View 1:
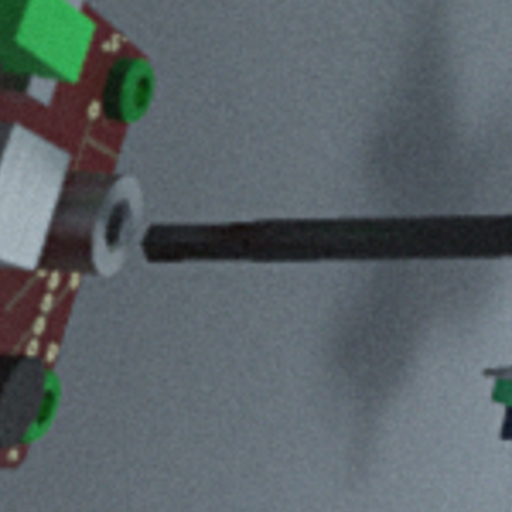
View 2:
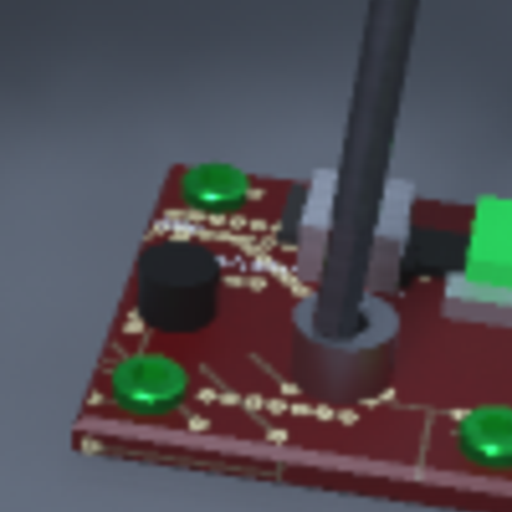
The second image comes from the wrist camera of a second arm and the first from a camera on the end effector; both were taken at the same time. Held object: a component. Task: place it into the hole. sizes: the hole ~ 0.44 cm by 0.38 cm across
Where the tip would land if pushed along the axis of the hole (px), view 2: (331, 349)
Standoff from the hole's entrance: 1.5 mm
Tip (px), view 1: (154, 243)
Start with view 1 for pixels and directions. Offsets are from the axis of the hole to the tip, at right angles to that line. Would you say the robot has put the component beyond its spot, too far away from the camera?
Yes
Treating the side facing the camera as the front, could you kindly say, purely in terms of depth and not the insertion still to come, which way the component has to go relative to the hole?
Toward the front
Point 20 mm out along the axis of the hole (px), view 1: (362, 248)
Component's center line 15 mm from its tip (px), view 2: (364, 163)
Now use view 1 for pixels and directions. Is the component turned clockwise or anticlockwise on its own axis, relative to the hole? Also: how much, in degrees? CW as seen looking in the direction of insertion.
Can't tell exactly from this view: somewhere between 49.0 degrees clockwise and 13.0 degrees clockwise. A closer look or another angle would help.
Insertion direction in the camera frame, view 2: [-0.05, 0.82, 0.58]
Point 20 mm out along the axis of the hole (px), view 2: (365, 120)
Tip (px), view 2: (332, 334)
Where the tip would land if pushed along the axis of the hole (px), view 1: (135, 241)
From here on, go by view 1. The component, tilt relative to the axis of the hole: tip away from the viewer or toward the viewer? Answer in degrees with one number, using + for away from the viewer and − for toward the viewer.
20.5
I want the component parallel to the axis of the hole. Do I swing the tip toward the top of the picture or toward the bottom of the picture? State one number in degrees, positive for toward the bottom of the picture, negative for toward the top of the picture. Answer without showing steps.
-6.1
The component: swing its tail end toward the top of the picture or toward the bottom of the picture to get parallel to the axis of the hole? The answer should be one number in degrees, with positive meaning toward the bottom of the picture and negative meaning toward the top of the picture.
6.1
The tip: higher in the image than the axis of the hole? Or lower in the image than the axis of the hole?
Lower
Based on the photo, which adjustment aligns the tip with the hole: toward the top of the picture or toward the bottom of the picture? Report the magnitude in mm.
1.3 mm up
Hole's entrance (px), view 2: (346, 318)
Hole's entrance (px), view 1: (118, 225)
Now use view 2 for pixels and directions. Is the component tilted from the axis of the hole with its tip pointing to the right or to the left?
Left
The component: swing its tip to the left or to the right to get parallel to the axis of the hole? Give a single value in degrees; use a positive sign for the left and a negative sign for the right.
-4.9
